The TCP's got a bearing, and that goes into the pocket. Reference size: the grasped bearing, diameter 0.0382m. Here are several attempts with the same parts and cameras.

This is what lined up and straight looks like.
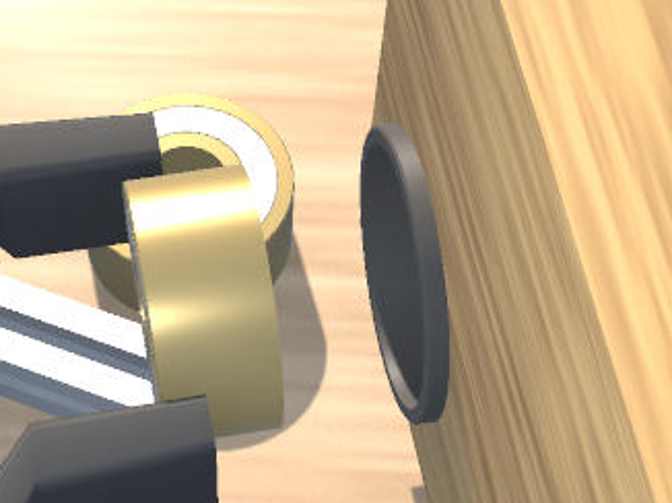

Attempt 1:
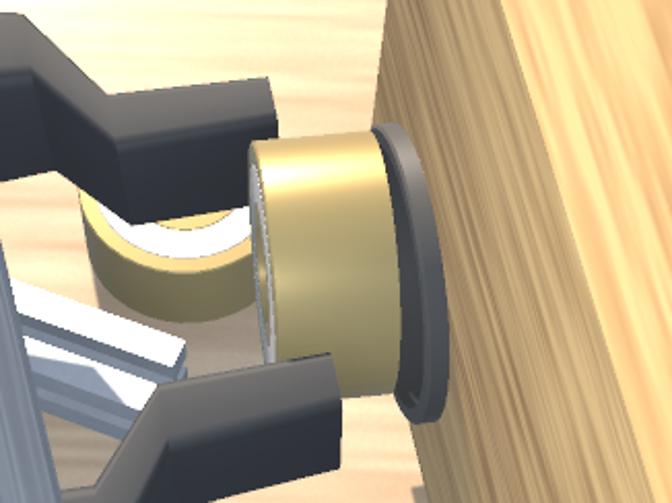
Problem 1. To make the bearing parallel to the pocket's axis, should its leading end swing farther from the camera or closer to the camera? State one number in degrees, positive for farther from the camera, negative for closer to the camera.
2
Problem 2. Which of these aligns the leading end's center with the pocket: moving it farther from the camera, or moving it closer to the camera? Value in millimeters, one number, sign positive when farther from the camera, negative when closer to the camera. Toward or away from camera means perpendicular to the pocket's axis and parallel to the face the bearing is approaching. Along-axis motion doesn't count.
-1.8
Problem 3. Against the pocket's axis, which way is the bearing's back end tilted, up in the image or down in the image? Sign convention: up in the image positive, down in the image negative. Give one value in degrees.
3
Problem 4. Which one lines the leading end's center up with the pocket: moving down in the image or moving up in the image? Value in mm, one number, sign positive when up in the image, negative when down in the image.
-2.2
